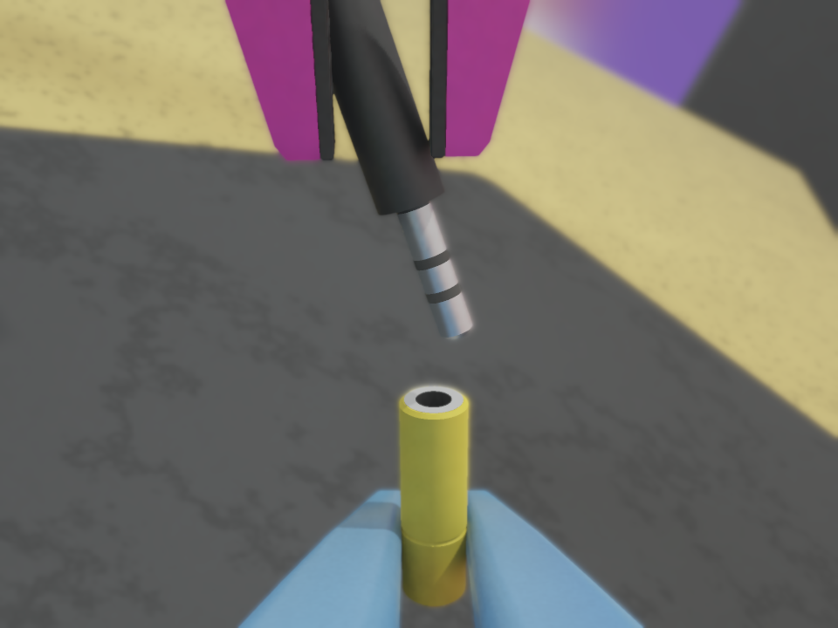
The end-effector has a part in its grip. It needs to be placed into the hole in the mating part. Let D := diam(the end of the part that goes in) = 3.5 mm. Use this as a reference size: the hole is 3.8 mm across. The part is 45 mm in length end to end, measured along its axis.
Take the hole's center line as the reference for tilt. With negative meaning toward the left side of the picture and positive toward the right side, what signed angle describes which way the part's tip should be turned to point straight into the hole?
-19°
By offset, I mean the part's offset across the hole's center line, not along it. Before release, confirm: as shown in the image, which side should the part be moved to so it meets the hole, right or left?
Left
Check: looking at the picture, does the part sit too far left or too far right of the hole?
Too far right
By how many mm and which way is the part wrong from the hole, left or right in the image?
2.4 mm right
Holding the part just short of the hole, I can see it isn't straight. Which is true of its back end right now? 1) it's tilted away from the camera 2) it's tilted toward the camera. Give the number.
1
